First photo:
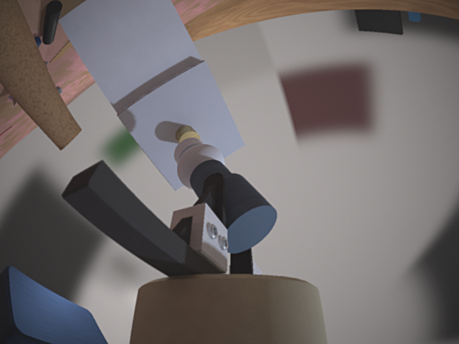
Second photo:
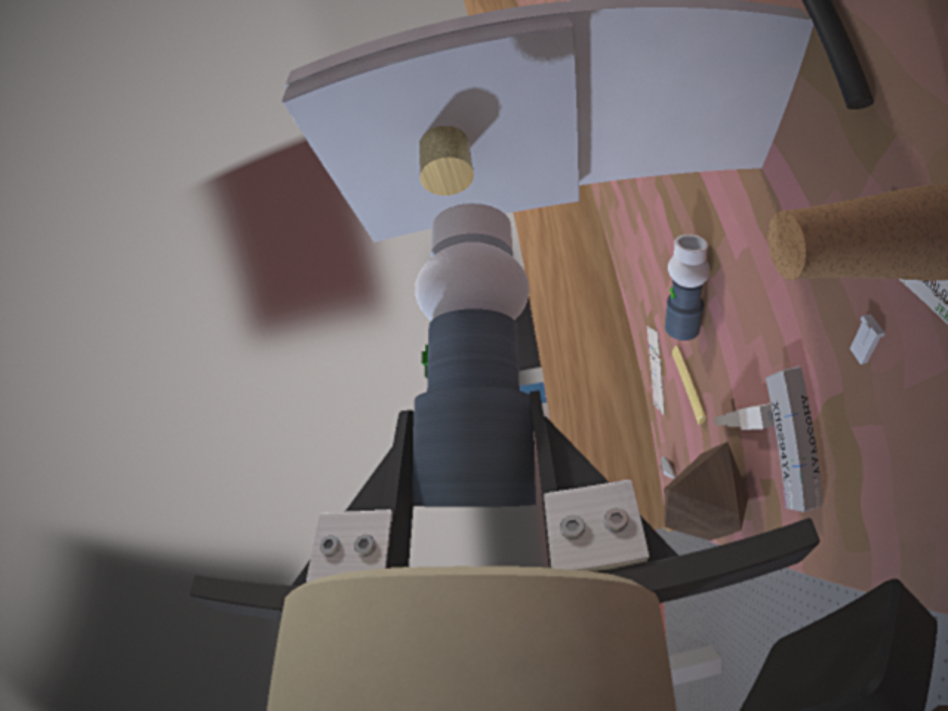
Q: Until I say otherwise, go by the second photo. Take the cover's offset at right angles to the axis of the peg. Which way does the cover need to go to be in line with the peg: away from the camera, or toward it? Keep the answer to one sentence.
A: It needs to go away from the camera.

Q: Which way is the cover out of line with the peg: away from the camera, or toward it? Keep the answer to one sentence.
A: It is out of line toward the camera.

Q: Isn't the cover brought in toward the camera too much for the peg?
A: Yes

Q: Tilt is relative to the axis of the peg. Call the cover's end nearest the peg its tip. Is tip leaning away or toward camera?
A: toward

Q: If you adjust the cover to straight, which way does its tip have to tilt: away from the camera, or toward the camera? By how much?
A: Away from the camera, 3 degrees

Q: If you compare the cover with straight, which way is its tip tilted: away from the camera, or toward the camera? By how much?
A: Toward the camera, 3 degrees

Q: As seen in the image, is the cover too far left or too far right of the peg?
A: Too far right

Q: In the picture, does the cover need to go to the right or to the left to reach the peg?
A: It needs to go to the left.

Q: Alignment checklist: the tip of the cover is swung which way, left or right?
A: right

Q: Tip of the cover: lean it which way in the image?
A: Left

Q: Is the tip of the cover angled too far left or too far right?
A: Too far right
